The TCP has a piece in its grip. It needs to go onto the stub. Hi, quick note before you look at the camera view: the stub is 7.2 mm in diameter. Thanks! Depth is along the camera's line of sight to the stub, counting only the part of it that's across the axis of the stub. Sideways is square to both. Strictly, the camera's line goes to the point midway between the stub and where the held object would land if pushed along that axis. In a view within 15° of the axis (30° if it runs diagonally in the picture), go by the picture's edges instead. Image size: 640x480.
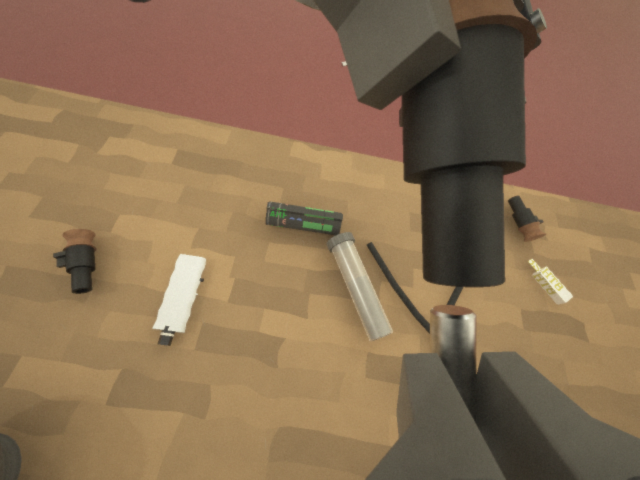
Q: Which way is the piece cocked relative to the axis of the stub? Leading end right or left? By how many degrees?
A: Right, 1 deg
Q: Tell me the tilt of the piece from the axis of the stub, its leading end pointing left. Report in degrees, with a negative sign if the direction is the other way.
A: -1
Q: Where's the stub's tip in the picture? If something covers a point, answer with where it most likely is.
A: [452, 309]
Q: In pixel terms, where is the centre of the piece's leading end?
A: [461, 280]
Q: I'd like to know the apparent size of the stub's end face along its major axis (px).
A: 40 px
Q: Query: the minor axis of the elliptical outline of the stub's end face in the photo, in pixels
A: 9 px
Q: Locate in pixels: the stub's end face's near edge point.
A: [452, 314]
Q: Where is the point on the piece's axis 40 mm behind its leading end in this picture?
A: [456, 35]
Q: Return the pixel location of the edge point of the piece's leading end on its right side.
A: [504, 282]
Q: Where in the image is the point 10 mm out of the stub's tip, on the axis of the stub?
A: [452, 251]
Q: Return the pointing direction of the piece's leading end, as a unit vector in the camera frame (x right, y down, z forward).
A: [0.03, 1.00, 0.03]
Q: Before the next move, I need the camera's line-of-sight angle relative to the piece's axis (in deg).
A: 80 deg
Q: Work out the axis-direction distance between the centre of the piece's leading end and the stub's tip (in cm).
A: 0.5 cm
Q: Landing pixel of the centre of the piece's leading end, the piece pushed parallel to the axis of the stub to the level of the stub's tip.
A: [461, 311]
